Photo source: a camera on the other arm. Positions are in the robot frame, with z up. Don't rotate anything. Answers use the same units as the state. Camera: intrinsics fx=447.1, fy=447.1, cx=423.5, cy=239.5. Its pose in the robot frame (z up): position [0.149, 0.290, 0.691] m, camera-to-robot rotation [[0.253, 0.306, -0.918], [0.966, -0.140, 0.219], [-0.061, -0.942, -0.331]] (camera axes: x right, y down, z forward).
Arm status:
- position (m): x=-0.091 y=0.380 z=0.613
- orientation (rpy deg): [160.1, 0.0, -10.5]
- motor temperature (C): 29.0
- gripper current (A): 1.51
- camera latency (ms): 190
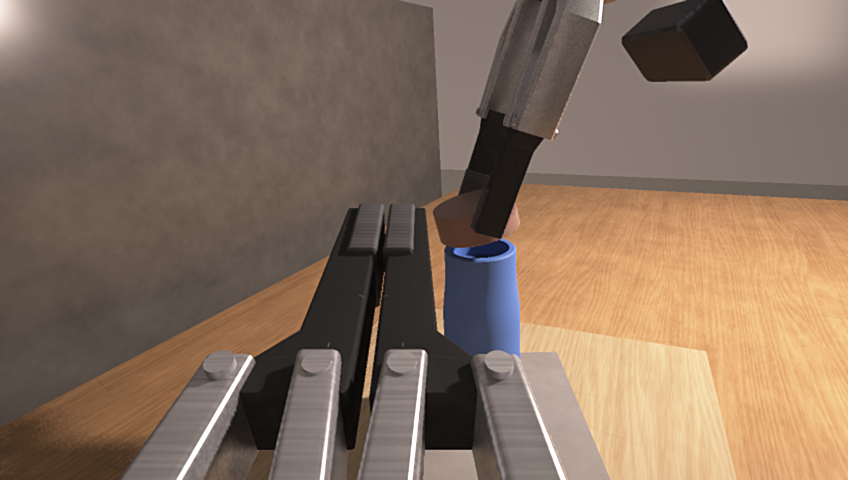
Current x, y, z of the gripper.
x=-0.091 y=0.380 z=0.613
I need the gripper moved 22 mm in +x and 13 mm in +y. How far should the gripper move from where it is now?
x=0.022 y=0.013 z=0.000
